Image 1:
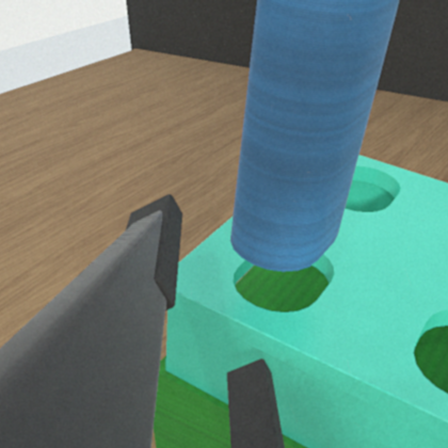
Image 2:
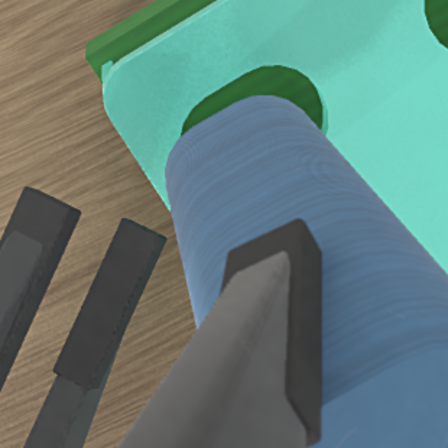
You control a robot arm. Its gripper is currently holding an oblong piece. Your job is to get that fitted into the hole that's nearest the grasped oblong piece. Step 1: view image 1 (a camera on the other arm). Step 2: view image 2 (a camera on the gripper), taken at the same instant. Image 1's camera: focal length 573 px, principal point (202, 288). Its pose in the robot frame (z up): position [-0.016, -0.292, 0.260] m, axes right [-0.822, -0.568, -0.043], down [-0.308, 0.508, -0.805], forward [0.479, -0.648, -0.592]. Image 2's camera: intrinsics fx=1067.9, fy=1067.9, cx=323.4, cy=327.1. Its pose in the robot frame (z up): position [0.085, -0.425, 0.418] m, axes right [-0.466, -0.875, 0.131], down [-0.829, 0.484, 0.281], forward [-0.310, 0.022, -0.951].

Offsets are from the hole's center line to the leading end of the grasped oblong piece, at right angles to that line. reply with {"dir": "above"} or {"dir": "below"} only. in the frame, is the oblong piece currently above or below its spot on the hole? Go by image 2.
{"dir": "below"}

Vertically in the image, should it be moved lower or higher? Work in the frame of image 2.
Higher

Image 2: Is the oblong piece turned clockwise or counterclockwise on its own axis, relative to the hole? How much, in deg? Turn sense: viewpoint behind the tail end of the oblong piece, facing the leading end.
1° clockwise
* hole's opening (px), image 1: (284, 274)
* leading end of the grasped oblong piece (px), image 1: (285, 233)
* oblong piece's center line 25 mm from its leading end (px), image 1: (299, 155)
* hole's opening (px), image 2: (254, 133)
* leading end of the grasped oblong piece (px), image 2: (243, 164)
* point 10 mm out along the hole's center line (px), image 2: (260, 142)
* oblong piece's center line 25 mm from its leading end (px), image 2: (257, 194)
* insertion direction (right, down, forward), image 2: [-0.19, -0.38, 0.90]
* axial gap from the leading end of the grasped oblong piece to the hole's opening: 18.8 mm
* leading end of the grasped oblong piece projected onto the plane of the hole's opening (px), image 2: (233, 146)
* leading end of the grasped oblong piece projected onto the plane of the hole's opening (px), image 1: (275, 283)

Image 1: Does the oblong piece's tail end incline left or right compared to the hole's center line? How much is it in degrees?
0°
